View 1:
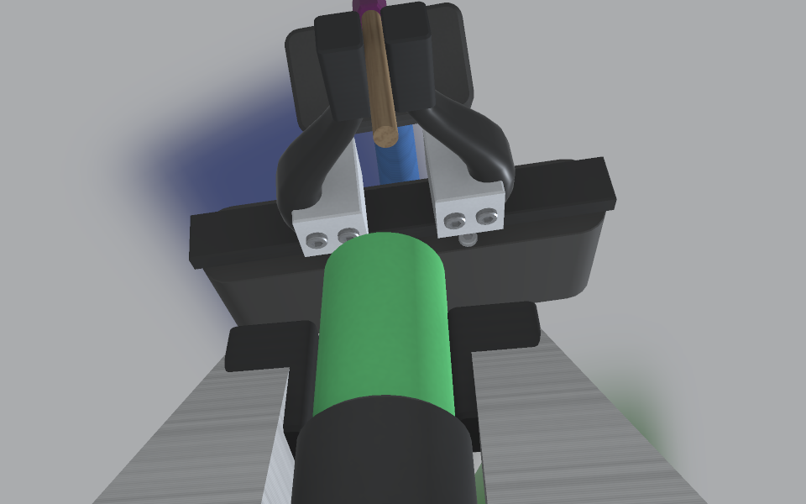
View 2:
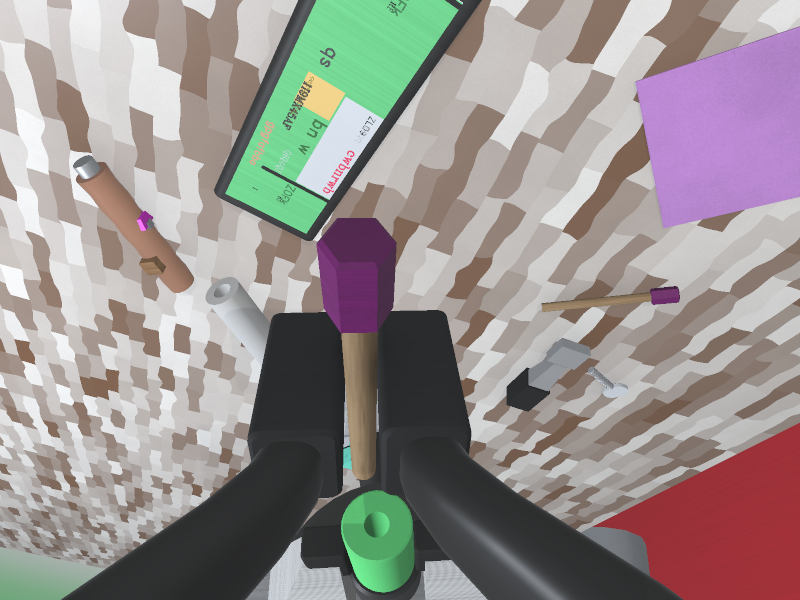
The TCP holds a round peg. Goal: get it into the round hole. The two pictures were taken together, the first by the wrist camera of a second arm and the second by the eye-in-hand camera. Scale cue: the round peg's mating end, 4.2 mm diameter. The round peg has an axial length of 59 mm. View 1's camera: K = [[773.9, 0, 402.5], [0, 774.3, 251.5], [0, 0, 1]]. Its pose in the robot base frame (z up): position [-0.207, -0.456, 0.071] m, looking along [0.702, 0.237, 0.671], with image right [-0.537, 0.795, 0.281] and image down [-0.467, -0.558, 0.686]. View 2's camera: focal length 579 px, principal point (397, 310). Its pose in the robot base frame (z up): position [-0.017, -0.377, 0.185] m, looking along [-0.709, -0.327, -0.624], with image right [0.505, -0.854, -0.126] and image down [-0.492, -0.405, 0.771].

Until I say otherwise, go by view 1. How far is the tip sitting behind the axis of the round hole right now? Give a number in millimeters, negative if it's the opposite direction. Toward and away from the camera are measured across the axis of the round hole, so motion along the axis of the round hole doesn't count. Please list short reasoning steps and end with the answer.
View 1: tip at (385, 136), round hole at (384, 274)
View 2: tip at (363, 468), round hole at (376, 524)
Let g be the gap along the axis, d the offset away from view 1's camera, and s the offset to the right in view 1
s ≈ 0.2 mm
In view 1 it looks 22.9 mm out along the axis: 0.71 g - 0.7 d = 22.9
In view 2 it looks 9.6 mm out along the axis: 0.33 g - 0.94 d + 0.04 s = 9.6
Solving: g = 33.9 mm, d = 1.7 mm
Final answer: 1.7
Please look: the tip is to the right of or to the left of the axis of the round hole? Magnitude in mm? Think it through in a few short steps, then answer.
Tip at (385, 136), round hole at (384, 274)
Gap along the axis ≈ 33.6 mm
Pushed straight in, it lands at (385, 282)
Its miss has a component of 1.5 px to the right
Scale that way ≈ 7.43 px/mm
Offset = 1.5 / 7.43 = 0.2 mm
Final answer: Right, 0.2 mm
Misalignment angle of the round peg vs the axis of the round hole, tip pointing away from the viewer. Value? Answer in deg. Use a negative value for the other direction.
-4
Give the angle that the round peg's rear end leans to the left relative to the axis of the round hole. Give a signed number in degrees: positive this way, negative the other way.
4
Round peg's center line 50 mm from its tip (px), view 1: (370, 15)
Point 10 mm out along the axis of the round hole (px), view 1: (384, 224)
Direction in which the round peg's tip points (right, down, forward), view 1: [0.08, 0.64, -0.77]
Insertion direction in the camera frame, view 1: [0.02, 0.69, -0.72]
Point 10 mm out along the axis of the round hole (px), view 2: (373, 508)
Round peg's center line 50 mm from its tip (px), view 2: (358, 299)
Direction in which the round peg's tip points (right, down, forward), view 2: [-0.04, 0.58, 0.81]
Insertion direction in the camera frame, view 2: [0.04, 0.63, 0.78]
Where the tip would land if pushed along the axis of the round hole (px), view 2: (376, 531)
